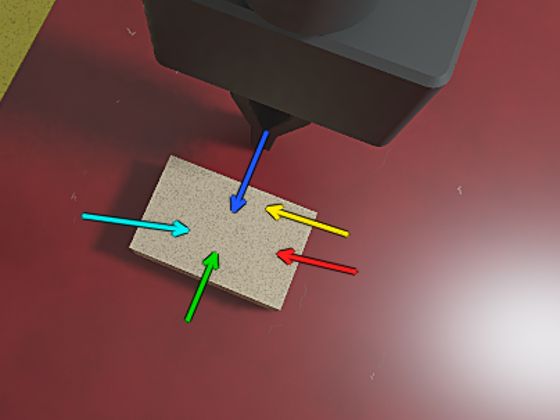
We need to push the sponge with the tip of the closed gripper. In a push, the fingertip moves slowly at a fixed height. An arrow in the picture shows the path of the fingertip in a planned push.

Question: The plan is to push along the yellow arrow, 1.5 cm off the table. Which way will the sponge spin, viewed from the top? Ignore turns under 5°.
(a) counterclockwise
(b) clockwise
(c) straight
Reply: a
